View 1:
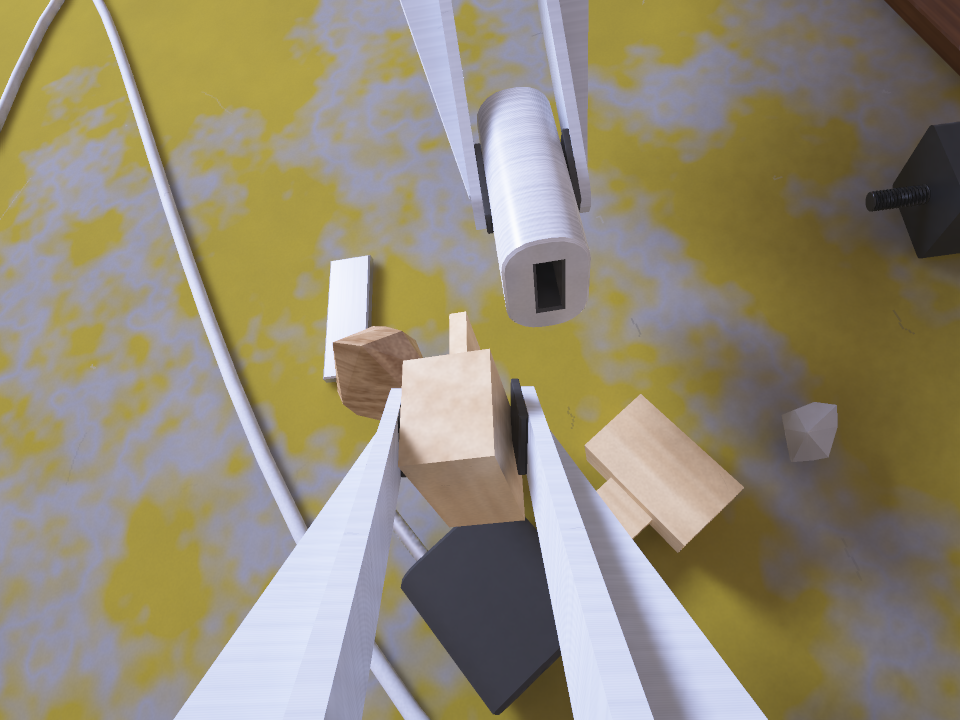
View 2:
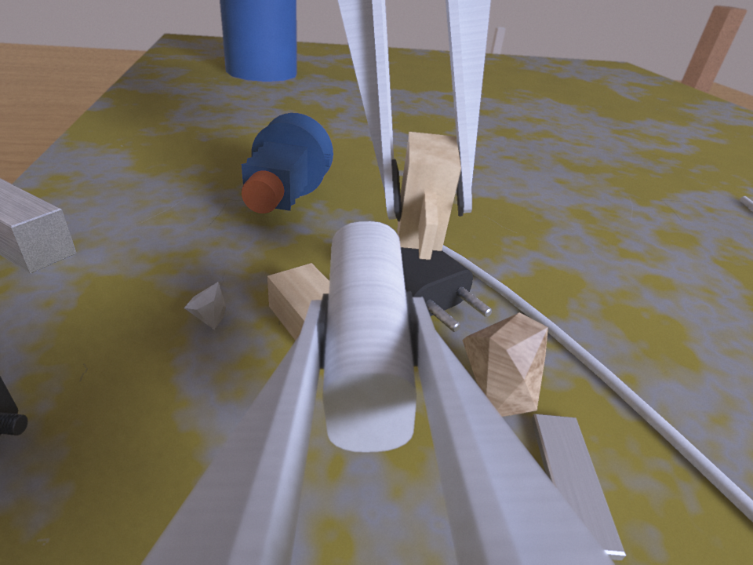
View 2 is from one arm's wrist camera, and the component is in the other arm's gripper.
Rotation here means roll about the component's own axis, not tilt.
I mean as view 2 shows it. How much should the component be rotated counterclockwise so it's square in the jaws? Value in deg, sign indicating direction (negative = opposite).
13
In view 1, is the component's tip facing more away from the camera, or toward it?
Away
